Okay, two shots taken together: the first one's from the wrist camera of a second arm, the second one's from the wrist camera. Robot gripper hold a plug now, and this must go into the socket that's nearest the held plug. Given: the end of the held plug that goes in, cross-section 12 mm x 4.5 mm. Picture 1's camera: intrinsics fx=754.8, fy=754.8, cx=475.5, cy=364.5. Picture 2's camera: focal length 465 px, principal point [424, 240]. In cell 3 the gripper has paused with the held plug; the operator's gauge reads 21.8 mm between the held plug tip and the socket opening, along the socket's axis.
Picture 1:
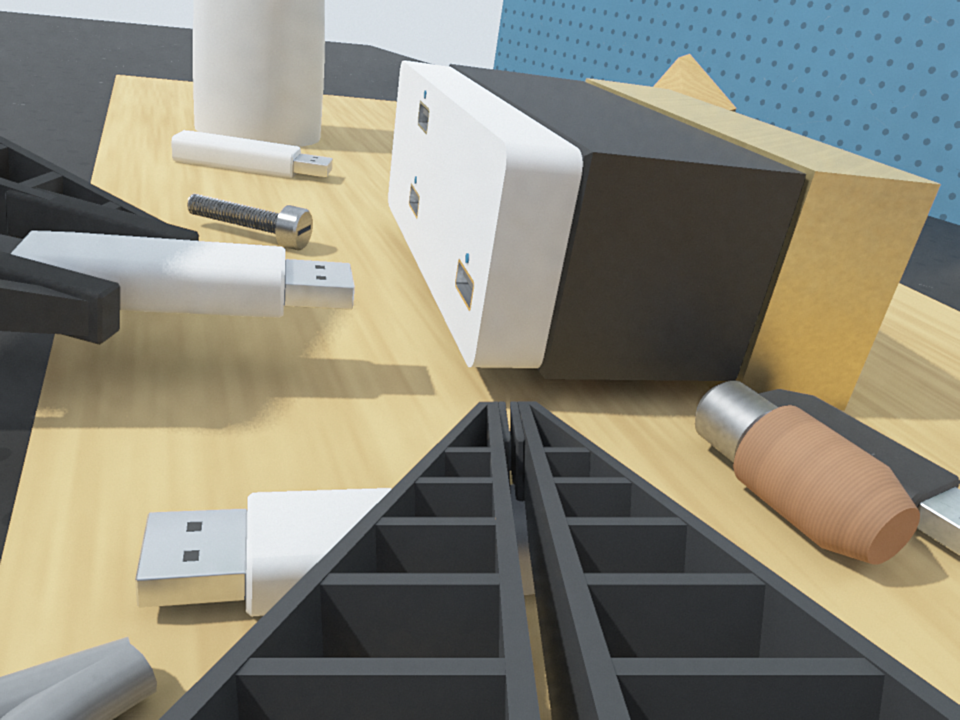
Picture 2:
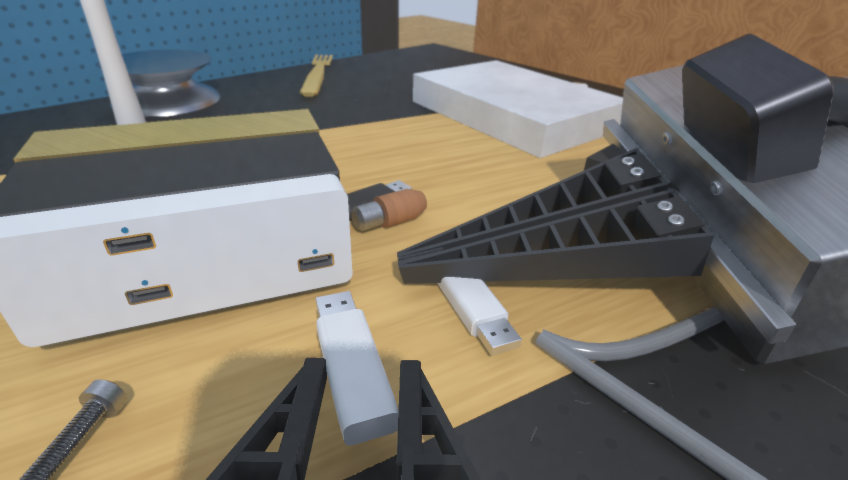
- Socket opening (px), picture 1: [464, 284]
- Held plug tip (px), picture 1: [351, 285]
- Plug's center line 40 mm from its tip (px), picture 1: [114, 272]
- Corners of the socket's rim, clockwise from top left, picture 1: [458, 260], [473, 284], [470, 309], [455, 284]
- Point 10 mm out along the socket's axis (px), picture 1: [413, 281]
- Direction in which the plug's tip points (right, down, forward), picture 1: [0.97, 0.03, 0.26]
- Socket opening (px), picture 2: [316, 262]
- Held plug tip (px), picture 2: [333, 298]
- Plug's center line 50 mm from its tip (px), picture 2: [369, 417]
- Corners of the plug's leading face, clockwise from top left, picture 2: [315, 297], [350, 290], [350, 300], [316, 307]
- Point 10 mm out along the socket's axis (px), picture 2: [321, 278]
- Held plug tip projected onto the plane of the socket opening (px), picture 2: [321, 263]
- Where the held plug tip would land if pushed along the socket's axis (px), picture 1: [465, 290]

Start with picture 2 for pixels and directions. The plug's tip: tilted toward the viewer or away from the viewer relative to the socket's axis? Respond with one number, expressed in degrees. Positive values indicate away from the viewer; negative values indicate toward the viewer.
0

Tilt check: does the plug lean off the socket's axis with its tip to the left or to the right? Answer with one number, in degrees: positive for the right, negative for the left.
2

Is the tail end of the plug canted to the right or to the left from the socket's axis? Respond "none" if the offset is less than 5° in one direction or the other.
none

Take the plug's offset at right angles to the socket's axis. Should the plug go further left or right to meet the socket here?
left

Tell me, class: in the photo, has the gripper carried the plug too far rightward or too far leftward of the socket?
It has carried it too far rightward.

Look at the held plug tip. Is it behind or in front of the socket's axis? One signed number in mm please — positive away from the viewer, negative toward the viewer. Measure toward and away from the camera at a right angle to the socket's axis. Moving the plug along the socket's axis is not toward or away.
1

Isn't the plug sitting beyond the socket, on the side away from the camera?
Yes

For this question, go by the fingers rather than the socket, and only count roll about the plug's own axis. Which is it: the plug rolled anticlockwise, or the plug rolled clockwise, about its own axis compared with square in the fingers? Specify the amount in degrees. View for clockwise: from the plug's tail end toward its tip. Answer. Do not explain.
Anticlockwise, 1°

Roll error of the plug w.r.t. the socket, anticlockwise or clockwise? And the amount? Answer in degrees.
0°

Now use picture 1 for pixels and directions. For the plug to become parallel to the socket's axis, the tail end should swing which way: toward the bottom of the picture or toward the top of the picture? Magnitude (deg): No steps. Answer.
Down, 1°
